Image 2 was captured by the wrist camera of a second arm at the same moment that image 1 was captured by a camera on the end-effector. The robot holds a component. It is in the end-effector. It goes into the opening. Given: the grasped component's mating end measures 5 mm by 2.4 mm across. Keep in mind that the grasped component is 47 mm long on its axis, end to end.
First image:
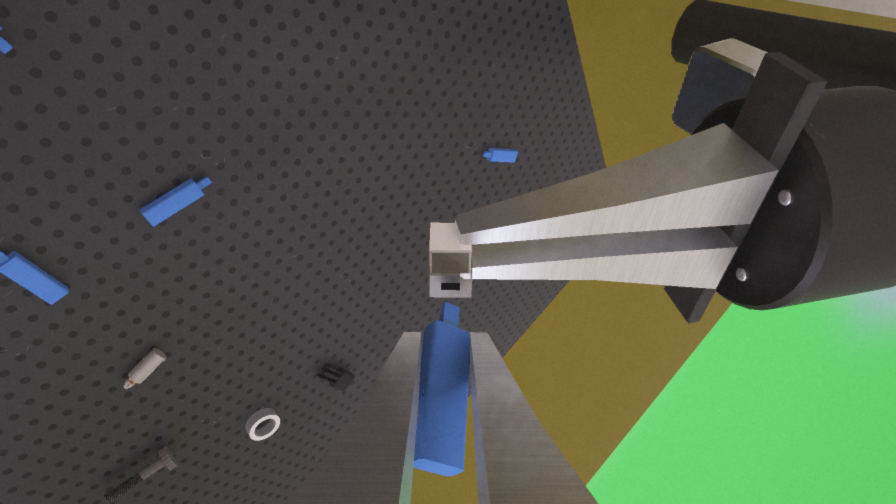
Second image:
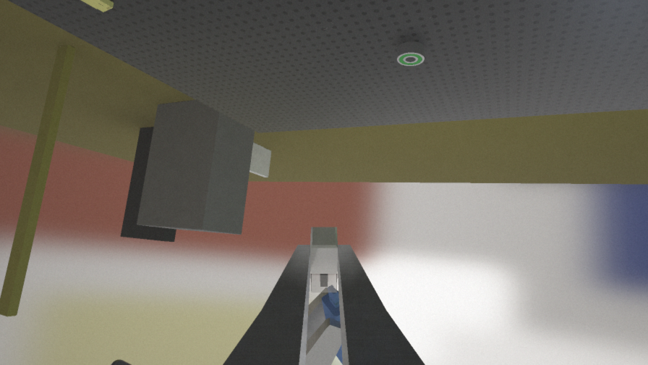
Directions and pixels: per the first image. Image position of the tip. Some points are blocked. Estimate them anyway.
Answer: (450, 306)
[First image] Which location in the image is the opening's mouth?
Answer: (450, 286)
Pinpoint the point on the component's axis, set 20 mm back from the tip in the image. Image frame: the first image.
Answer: (444, 367)
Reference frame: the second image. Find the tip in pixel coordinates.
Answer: (332, 289)
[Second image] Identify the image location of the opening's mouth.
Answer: (324, 281)
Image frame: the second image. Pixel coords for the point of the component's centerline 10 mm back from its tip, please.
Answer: (335, 304)
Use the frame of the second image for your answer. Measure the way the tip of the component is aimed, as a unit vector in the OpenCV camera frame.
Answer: [-0.13, -0.82, -0.56]
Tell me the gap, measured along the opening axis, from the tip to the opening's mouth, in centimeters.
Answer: 0.4 cm
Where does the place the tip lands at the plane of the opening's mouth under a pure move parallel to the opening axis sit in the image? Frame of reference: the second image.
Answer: (332, 281)
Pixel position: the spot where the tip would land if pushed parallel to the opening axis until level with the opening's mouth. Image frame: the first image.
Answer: (450, 294)
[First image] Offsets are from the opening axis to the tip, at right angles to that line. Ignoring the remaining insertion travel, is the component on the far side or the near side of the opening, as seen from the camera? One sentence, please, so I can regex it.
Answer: It is on the far side.
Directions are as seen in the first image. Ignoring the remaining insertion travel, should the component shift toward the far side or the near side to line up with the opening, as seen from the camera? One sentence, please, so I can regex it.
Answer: It should shift toward the near side.
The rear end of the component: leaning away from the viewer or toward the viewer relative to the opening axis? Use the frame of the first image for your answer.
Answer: away
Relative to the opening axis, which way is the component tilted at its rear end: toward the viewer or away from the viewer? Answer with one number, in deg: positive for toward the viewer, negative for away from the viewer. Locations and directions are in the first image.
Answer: -7.3
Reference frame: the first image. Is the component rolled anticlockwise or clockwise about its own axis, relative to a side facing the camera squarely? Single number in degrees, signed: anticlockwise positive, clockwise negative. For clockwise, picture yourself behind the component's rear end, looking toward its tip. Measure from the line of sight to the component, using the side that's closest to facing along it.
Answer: -28.4
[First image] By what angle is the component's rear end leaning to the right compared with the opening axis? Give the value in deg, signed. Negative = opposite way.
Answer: -4.4
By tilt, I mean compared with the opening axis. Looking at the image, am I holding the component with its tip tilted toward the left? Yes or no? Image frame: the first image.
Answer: No
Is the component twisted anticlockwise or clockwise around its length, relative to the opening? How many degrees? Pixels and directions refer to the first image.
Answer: clockwise, 30.9 degrees
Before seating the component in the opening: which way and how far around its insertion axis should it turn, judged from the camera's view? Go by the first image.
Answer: counterclockwise 30.9°
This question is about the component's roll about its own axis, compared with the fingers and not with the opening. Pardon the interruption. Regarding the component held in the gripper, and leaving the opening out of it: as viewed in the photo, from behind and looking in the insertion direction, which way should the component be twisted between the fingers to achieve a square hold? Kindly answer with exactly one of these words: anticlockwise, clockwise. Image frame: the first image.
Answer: anticlockwise
